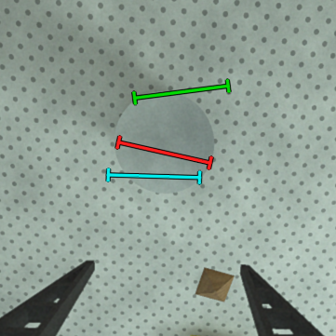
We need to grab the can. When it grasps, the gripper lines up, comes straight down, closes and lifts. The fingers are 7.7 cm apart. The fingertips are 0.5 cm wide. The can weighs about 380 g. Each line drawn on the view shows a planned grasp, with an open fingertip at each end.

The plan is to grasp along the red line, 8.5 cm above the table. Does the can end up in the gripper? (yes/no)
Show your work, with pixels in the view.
Open fingertips: (118, 142) and (210, 162)
Way in: clear.
The fingers overlap it by 2.5 cm from their tips.
Width at the pads: 7.2 cm
Once gripped, the pads press on it about 10° from head-on.
Weight: about 380 g
Center of mass: (169, 139), 0.9 cm horizontally from the middle of where it's gripped
The pads can hold that.
Answer: yes
